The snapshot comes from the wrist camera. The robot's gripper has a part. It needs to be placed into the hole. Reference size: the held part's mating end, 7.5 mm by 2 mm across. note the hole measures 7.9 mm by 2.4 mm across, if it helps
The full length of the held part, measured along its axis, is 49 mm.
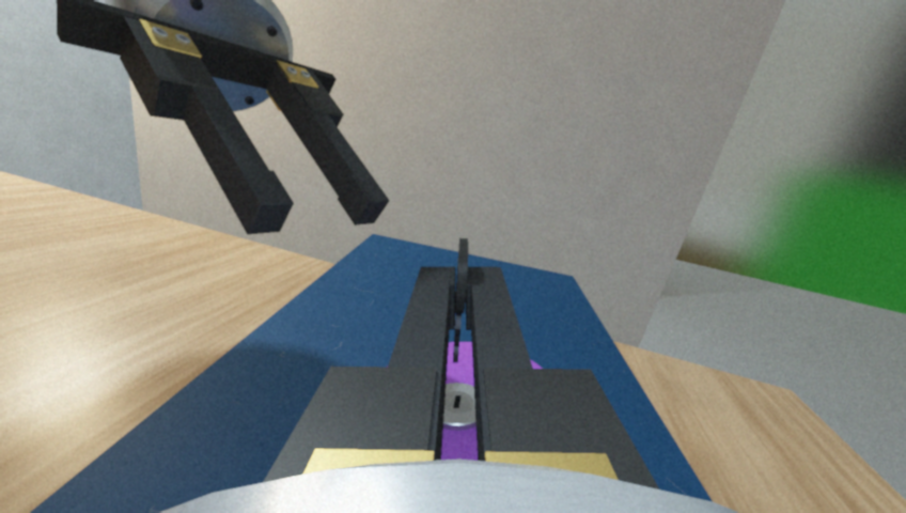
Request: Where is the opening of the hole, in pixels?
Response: (457, 401)
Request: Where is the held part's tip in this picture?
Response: (455, 361)
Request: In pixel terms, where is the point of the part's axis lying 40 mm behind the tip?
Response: (462, 264)
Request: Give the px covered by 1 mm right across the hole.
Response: 2.4
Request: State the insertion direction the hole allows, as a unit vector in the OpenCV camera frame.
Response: [-0.01, 0.95, 0.32]
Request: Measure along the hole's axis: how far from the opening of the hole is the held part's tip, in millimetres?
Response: 19.9 mm
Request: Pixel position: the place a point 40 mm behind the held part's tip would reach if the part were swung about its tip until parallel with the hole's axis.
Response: (456, 264)
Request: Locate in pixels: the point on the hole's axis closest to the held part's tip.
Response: (458, 360)
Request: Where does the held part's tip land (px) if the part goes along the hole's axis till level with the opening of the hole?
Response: (454, 403)
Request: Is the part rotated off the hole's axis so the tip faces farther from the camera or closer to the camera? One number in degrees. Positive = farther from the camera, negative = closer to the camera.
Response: 0
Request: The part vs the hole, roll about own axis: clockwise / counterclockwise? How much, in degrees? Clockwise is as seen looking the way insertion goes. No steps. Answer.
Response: Counterclockwise, 7 deg
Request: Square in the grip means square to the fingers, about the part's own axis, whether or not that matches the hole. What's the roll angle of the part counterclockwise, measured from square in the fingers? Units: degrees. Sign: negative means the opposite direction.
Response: 0
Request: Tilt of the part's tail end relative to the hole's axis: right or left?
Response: Right
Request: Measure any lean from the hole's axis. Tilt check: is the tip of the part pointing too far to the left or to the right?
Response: left
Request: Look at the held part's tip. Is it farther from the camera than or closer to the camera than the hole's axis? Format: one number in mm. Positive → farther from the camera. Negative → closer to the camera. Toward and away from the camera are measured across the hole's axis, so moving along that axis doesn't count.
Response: -0.8
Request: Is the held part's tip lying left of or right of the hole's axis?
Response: Left
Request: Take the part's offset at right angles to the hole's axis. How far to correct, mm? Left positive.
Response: -1.0 mm
